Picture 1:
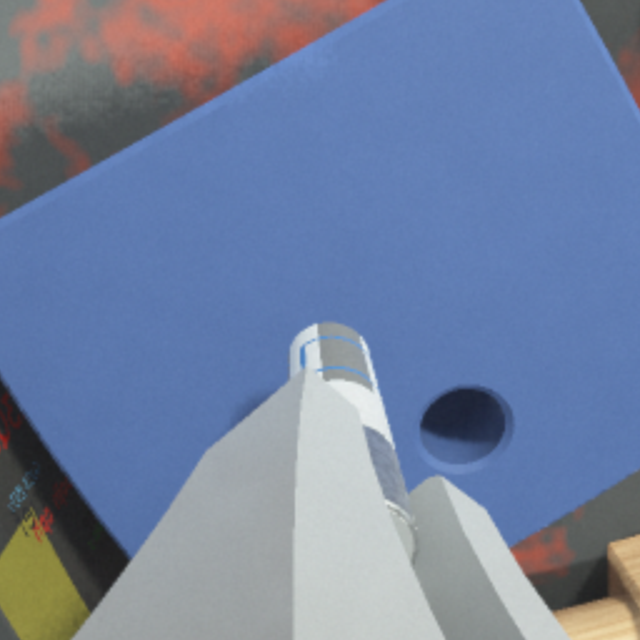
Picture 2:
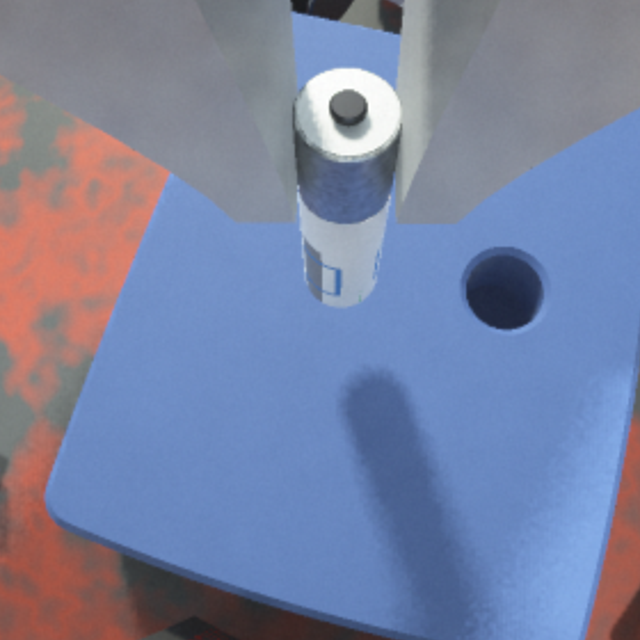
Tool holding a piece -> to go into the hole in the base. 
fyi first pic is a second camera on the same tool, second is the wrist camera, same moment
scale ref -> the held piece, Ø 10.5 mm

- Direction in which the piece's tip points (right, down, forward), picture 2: [-0.02, 0.48, 0.88]
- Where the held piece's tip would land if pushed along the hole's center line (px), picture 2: (341, 302)
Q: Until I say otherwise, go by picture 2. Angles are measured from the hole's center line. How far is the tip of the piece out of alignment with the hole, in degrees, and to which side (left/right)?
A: 2 degrees, left
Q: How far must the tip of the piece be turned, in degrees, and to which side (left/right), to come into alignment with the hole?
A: 2 degrees, right
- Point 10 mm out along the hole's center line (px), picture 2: (518, 268)
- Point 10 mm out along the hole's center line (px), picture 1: (477, 459)
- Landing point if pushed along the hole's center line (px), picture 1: (326, 327)
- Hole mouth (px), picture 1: (464, 430)
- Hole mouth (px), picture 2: (506, 289)
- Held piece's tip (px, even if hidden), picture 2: (340, 274)
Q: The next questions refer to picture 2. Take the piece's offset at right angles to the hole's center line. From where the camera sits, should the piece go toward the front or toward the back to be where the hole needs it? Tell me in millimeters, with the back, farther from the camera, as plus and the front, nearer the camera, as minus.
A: +9.7 mm
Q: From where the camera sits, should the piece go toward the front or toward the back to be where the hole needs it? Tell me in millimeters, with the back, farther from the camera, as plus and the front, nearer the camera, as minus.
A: +9.7 mm
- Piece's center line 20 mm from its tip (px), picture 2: (343, 217)
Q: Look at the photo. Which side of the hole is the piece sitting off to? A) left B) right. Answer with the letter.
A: A
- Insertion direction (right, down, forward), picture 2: [0.01, 0.48, 0.88]
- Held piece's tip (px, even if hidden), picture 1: (328, 358)
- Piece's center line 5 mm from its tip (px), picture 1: (330, 373)
